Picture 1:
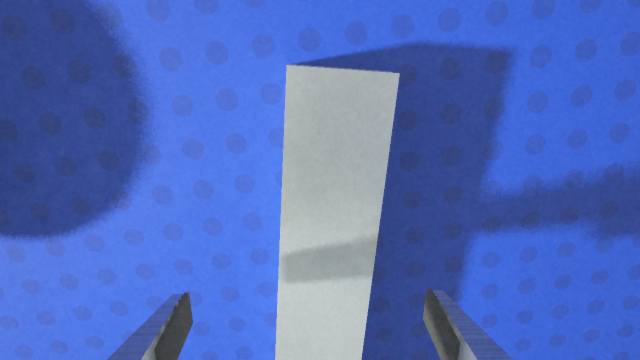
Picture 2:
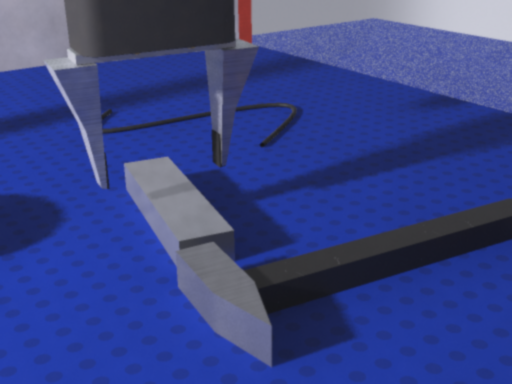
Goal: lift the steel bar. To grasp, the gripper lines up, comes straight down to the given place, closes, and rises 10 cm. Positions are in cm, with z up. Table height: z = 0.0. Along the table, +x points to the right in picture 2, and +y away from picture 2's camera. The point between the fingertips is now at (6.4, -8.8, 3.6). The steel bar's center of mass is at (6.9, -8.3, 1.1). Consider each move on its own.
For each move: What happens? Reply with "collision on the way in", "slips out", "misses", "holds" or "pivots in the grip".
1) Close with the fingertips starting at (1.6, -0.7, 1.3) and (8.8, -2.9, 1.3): slips out
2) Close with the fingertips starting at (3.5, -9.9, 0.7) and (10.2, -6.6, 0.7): holds
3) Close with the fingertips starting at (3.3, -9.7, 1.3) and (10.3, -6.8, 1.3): holds
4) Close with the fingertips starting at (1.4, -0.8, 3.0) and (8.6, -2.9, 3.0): misses
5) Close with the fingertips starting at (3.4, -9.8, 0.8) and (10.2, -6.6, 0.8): holds
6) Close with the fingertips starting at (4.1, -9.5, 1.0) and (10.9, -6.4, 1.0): holds
